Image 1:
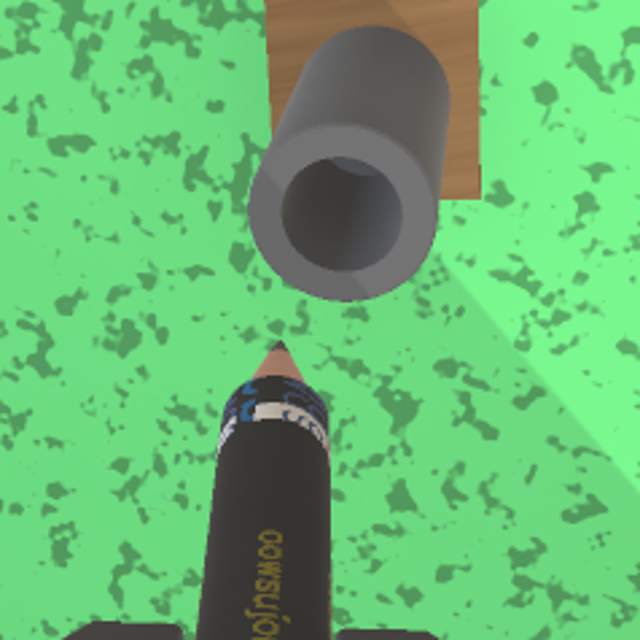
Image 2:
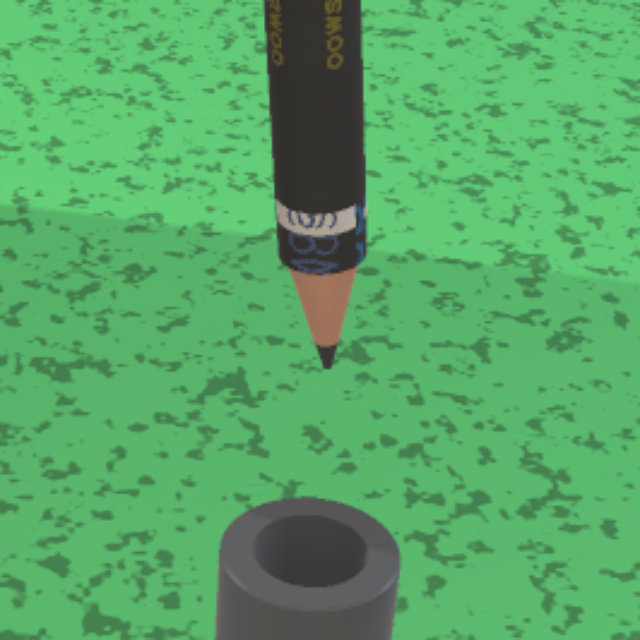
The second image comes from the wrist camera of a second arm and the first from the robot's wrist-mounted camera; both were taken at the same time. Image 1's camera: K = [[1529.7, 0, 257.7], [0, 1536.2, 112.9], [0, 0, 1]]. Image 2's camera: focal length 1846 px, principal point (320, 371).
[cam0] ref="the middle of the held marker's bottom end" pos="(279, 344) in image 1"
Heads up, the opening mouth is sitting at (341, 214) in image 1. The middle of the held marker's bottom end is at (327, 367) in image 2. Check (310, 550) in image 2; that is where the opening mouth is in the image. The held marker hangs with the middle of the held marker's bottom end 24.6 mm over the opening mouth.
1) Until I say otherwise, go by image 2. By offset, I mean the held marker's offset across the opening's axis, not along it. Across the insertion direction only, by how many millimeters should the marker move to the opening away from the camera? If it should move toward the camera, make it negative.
-8.5 mm

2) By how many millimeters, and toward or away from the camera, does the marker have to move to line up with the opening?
8.5 mm toward the camera.

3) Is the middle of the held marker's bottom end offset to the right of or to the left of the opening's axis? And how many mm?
right, 0.1 mm

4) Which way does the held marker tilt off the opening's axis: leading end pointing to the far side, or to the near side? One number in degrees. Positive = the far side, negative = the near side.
2

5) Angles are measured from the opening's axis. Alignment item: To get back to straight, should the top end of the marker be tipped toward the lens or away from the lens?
The top end should be tipped 2° away from the lens.

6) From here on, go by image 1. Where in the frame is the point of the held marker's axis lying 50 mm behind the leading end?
(265, 612)

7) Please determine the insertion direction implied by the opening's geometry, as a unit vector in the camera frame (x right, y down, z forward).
[0.15, -0.29, 0.94]

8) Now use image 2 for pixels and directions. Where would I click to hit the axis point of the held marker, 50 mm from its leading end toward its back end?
(313, 21)

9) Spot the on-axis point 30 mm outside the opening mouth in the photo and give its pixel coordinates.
(326, 367)

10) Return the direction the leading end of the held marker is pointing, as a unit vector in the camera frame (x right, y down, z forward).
[0.04, 0.82, 0.57]

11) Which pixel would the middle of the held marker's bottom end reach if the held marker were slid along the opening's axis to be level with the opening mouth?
(314, 512)

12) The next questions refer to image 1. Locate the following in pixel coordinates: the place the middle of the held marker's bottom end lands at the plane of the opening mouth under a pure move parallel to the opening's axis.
(305, 263)

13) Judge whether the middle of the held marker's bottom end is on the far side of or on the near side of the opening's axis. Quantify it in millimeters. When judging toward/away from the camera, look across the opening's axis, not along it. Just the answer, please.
far side, 8.1 mm

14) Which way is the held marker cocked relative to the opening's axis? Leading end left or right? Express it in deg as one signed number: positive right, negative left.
-7

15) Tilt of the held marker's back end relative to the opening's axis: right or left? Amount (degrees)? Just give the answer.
right, 7°
